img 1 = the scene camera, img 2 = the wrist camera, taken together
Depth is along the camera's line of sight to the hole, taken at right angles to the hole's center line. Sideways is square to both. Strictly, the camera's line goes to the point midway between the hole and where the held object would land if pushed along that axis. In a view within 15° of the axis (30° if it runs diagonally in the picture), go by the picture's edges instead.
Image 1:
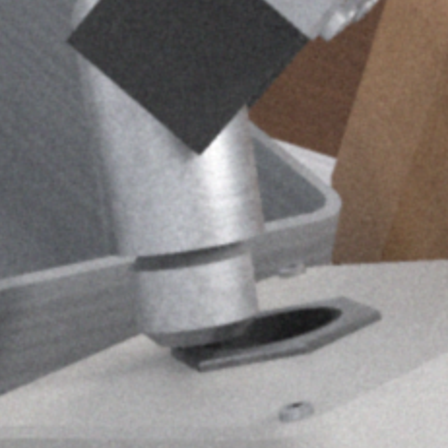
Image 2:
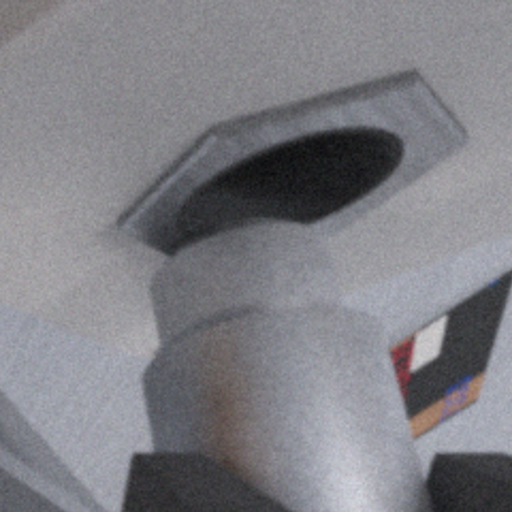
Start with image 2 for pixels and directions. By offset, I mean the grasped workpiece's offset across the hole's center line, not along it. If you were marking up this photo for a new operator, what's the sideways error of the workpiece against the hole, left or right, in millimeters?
Left, 6.0 mm
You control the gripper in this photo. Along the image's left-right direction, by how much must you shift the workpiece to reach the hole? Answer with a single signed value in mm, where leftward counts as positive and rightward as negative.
-6.0 mm
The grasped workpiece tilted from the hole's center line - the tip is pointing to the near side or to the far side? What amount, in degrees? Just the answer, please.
Far side, 6°
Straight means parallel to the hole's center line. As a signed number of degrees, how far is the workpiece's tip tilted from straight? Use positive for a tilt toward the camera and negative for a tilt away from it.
-6°
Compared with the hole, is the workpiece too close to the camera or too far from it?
Too far
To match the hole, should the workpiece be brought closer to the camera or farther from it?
Closer
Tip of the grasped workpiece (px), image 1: x=201, y=338
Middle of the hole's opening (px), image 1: x=273, y=328
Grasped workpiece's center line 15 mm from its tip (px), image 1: x=185, y=234
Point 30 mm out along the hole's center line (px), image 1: x=225, y=124
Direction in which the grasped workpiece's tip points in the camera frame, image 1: [0.15, 0.99, 0.08]
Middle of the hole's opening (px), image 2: x=284, y=191
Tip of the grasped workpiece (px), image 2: x=231, y=251
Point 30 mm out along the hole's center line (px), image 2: x=357, y=469
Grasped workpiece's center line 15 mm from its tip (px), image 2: x=257, y=369
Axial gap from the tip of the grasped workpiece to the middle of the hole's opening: 0.8 mm
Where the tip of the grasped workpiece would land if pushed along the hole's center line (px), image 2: x=229, y=245
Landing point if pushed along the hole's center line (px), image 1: x=202, y=343
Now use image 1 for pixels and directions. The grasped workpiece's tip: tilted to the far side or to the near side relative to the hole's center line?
Near side
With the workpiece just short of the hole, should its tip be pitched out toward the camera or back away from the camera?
Back away from the camera
